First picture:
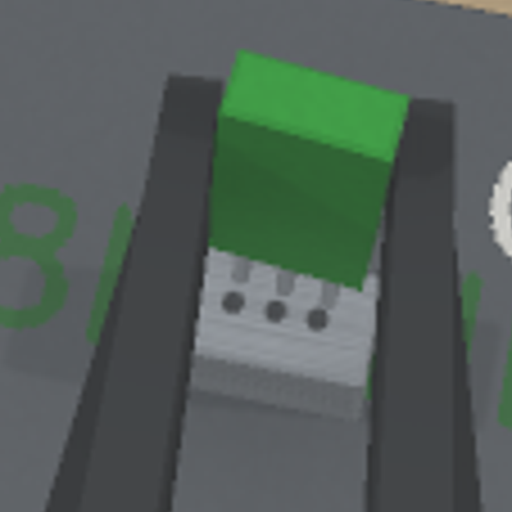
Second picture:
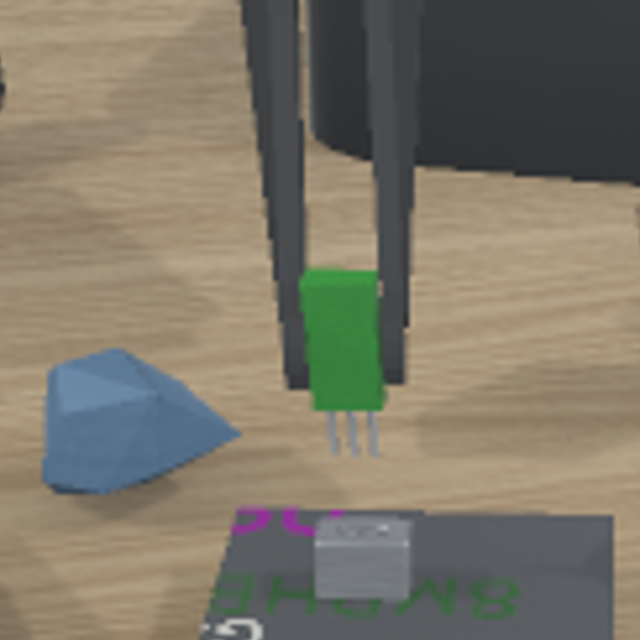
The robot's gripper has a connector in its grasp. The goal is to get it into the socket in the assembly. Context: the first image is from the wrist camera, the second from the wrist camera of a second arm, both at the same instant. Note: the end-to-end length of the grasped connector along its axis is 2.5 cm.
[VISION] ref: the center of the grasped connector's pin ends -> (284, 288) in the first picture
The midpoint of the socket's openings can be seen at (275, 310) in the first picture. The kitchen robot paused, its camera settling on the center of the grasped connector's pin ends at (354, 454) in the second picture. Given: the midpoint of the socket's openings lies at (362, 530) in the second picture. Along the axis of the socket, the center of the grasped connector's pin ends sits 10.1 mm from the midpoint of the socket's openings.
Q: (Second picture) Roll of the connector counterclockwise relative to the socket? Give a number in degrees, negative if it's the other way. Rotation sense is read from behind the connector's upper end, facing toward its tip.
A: -4.1
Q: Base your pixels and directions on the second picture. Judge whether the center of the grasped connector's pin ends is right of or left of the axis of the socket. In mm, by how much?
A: left, 0.7 mm
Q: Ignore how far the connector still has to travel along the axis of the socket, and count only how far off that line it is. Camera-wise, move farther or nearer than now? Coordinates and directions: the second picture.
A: Nearer
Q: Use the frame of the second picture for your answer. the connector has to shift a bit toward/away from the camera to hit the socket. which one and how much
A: toward, 1.6 mm
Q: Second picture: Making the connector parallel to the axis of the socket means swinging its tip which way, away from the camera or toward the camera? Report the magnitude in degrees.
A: toward, 3.7°
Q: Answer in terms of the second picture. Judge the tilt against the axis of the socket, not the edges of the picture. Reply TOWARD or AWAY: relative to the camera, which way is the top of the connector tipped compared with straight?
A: TOWARD
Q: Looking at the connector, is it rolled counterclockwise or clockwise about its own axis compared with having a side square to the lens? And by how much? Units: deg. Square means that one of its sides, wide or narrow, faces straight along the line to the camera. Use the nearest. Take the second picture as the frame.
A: Can't tell exactly from this view: probably between 31.0° clockwise and 19.0° counterclockwise. I'd look again from closer, or from another side.
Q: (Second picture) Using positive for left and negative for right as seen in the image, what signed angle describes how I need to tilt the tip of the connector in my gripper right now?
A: 2.8°
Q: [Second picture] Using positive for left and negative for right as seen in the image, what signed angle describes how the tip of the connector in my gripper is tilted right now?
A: -2.8°
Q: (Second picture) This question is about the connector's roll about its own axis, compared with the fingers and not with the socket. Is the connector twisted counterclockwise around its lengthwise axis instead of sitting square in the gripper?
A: no
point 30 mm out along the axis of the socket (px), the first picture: (275, 137)
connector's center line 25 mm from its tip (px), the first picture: (314, 105)
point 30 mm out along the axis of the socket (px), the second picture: (355, 316)
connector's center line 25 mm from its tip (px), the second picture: (338, 278)
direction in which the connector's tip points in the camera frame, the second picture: [0.02, 0.85, 0.53]
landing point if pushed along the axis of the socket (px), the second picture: (357, 523)
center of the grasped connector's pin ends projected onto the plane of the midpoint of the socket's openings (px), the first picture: (284, 338)
